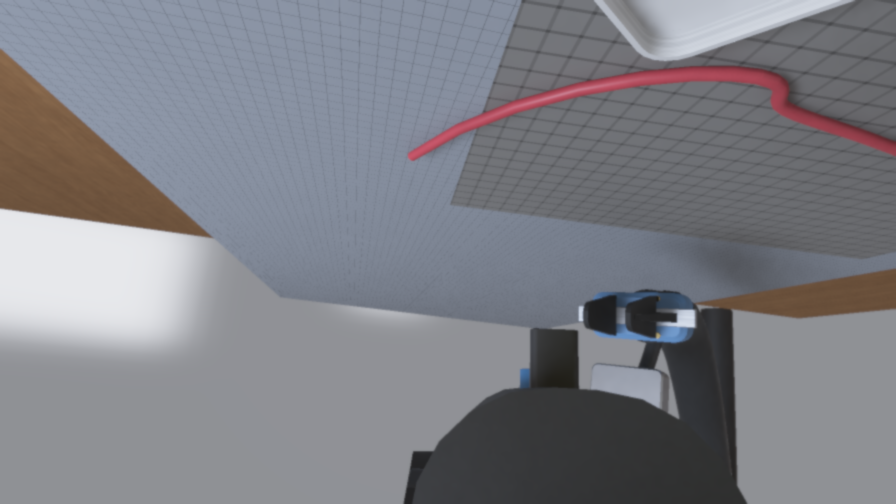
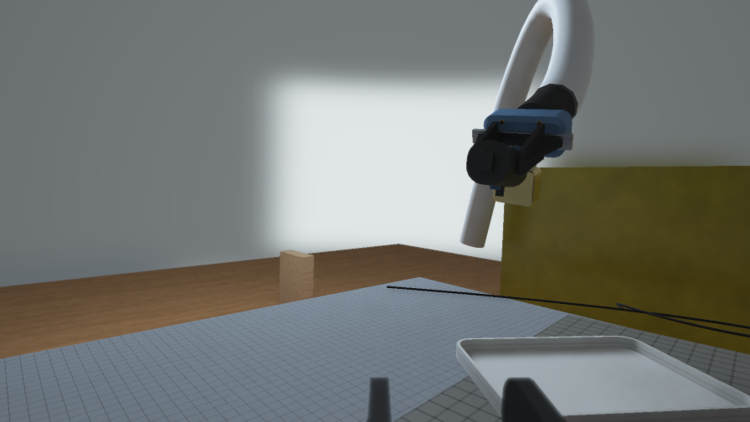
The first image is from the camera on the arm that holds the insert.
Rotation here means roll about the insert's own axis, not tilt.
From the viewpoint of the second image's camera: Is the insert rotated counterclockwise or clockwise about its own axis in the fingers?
Counterclockwise
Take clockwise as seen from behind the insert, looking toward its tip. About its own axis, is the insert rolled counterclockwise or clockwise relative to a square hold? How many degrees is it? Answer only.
Clockwise, 3°
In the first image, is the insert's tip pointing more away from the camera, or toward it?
Away
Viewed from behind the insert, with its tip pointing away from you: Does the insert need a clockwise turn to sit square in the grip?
No
